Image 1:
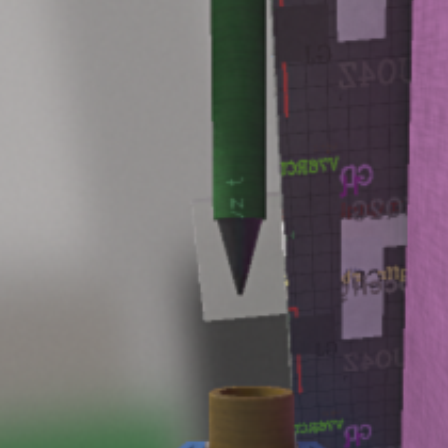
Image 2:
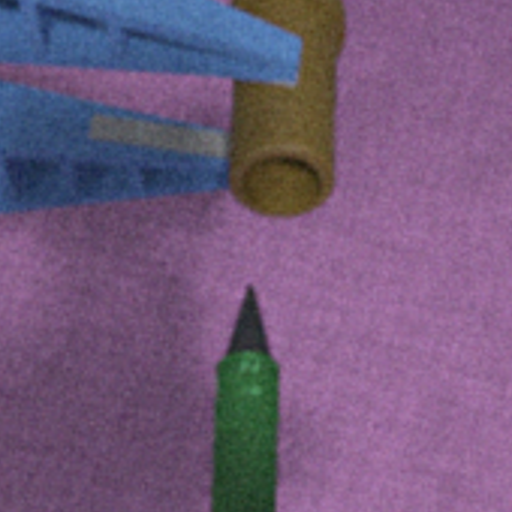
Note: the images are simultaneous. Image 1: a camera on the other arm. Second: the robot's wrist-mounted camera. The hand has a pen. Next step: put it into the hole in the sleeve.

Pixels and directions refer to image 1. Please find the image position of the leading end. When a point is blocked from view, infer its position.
(240, 295)
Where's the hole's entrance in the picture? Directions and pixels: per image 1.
(251, 391)
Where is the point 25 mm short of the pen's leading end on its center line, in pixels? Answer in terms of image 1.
(239, 166)
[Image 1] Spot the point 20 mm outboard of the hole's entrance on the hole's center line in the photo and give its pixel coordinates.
(251, 297)
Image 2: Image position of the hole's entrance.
(281, 185)
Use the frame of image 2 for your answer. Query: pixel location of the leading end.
(250, 286)
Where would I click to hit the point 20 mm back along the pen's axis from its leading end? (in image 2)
(247, 397)
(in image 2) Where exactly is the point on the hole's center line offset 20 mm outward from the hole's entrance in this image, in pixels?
(279, 291)
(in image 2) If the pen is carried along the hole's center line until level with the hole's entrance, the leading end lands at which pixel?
(253, 175)
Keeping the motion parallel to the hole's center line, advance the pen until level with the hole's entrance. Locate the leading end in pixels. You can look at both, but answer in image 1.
(240, 395)
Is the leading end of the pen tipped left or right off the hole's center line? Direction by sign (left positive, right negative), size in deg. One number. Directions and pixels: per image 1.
0
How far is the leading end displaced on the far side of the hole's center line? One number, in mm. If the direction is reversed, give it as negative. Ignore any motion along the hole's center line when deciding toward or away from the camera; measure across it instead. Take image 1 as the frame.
-4.9
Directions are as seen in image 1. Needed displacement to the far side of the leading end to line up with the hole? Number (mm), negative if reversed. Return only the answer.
4.9
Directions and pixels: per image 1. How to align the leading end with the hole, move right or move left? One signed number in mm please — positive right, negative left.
2.4
